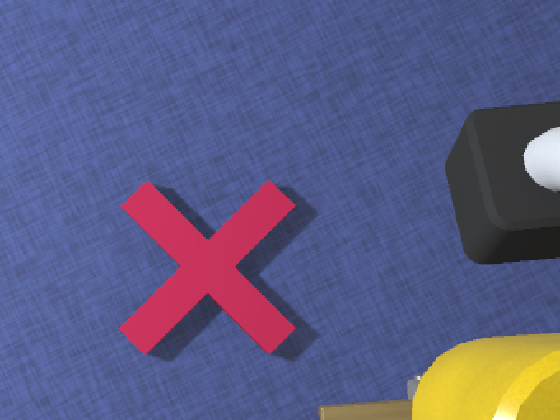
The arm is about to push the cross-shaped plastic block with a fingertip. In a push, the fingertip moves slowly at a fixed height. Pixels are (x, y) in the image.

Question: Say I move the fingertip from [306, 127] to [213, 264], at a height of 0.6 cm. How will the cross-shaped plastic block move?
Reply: It slides along with almost no turn.
